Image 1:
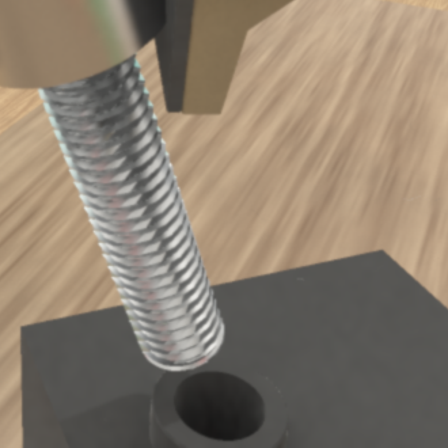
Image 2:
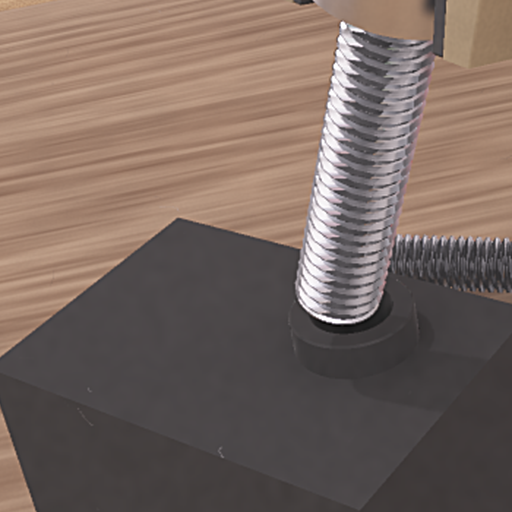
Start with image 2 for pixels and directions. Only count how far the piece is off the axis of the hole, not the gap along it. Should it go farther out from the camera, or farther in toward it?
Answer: Farther out from the camera, 8.7 mm.

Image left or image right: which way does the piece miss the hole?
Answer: Image left

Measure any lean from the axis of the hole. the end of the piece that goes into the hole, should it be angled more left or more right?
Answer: right

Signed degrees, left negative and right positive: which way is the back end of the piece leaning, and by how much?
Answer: +15°

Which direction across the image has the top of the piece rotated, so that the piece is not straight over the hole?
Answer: Right

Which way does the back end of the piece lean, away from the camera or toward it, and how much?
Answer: Toward the camera, 12 degrees.
